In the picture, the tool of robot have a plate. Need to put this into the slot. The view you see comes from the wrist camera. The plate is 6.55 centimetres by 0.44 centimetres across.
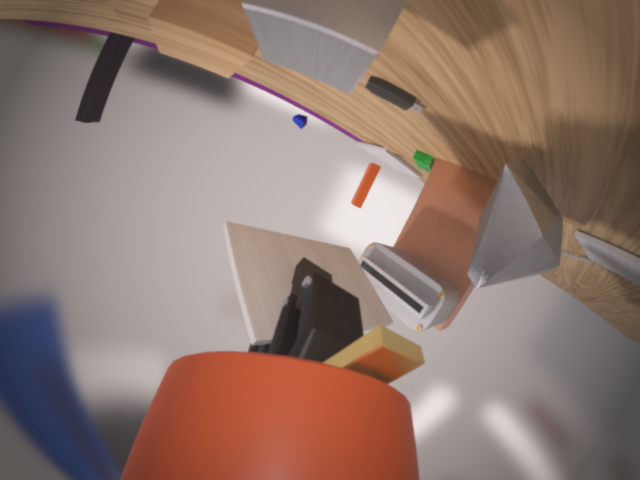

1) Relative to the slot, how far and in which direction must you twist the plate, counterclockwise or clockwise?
Twist it 19.2° counterclockwise.
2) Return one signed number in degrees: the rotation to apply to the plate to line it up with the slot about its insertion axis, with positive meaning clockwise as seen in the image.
-19.2
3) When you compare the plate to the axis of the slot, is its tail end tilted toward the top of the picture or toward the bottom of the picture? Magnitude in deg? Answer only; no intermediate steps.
0.0°
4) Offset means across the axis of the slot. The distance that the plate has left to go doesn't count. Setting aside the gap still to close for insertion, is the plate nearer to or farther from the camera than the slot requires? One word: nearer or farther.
farther
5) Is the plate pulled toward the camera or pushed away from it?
pushed
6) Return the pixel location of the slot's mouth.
(389, 284)
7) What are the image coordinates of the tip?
(368, 284)
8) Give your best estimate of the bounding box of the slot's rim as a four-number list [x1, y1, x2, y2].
[359, 259, 423, 313]
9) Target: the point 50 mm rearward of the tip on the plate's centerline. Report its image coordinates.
(316, 281)
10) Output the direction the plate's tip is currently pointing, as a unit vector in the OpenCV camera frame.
[0.72, 0.16, 0.67]
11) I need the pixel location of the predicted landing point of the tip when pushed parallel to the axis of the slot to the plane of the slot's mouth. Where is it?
(386, 285)
